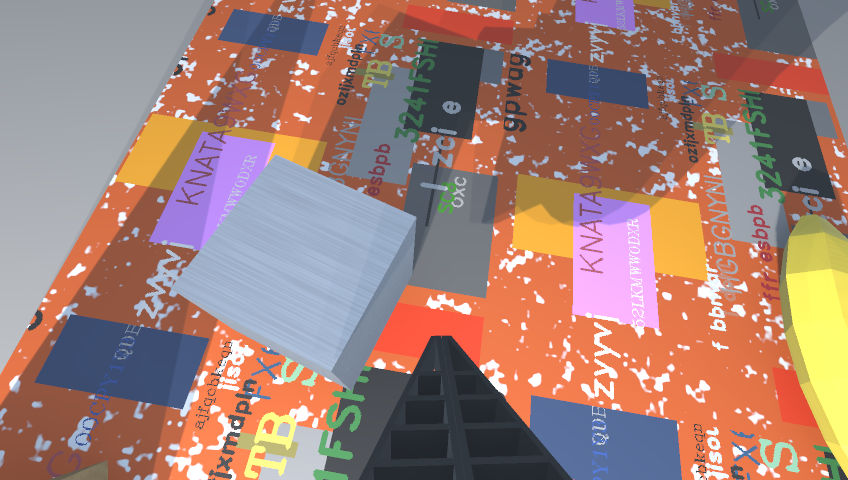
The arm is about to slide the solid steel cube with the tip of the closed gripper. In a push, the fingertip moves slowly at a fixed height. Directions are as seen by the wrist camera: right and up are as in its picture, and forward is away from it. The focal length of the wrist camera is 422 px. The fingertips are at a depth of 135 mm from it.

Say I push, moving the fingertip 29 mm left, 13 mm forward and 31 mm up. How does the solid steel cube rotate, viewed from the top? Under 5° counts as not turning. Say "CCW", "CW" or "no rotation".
CCW
